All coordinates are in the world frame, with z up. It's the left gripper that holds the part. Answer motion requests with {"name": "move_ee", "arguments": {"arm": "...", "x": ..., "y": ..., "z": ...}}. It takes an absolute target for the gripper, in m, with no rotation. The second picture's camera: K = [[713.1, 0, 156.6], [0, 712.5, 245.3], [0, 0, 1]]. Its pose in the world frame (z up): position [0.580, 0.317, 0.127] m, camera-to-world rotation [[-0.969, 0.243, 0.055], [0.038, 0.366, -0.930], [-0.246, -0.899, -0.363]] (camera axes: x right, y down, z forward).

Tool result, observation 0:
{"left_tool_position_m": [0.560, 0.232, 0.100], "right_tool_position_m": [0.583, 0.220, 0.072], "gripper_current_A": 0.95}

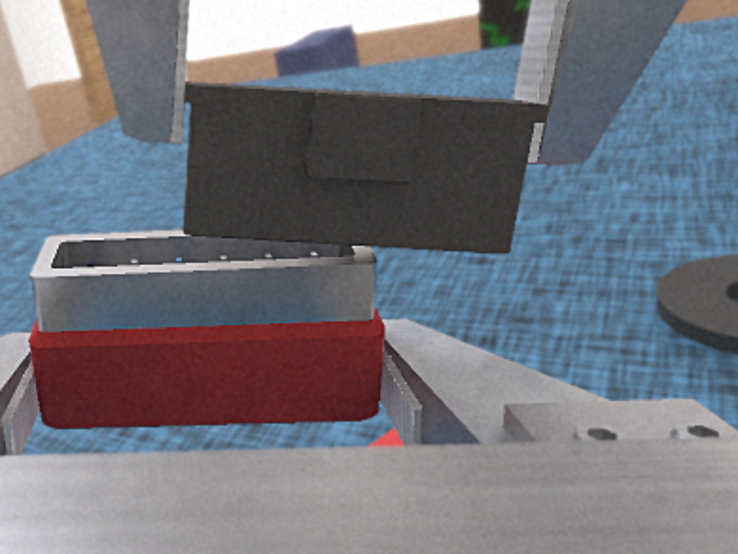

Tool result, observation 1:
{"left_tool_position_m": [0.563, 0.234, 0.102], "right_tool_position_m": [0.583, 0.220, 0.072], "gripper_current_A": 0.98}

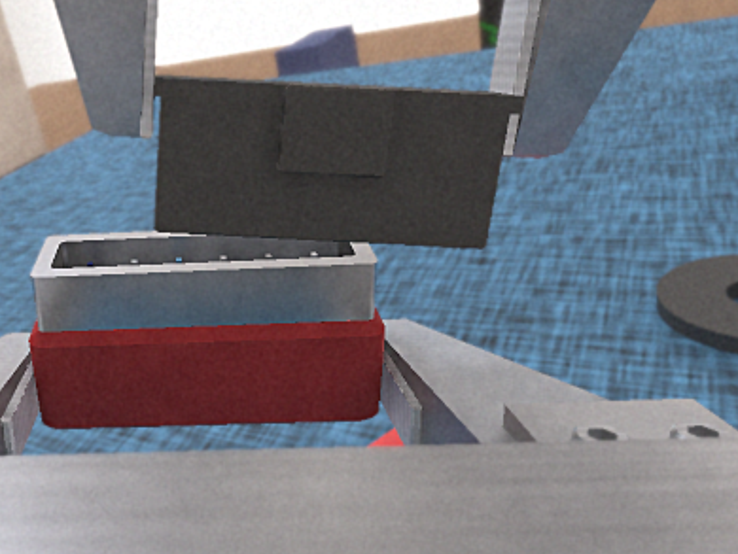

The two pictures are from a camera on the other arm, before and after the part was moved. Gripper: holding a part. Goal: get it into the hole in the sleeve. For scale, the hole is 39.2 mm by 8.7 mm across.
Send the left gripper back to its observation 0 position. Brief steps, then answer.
Now at [0.563, 0.234, 0.102]
Move by [-0.003, -0.002, -0.002]
x: 0.563 - 0.003 = 0.560
y: 0.234 - 0.002 = 0.232
z: 0.102 - 0.002 = 0.100
=> {"name": "move_ee", "arguments": {"arm": "left", "x": 0.560, "y": 0.232, "z": 0.100}}

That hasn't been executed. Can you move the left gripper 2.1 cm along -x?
{"name": "move_ee", "arguments": {"arm": "left", "x": 0.542, "y": 0.234, "z": 0.102}}
